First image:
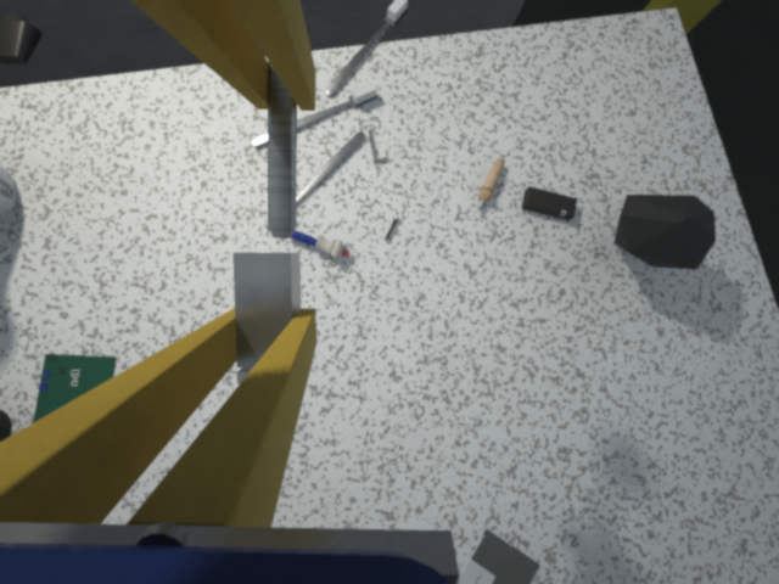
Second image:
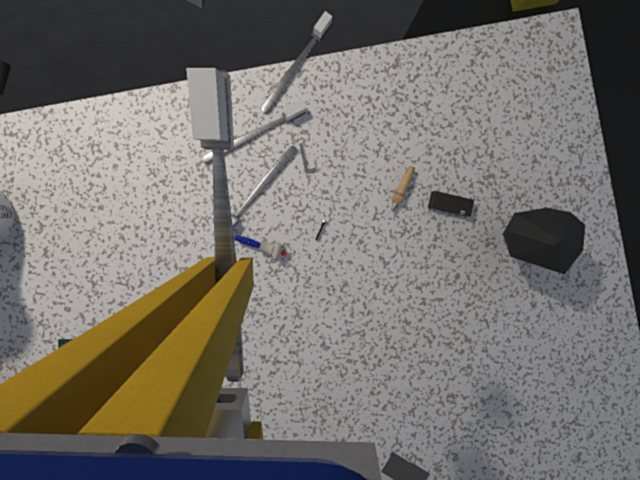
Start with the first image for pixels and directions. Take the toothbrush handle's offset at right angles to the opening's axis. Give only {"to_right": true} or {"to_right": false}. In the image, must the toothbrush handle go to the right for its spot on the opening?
{"to_right": false}
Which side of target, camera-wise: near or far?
Far.
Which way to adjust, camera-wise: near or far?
Near.
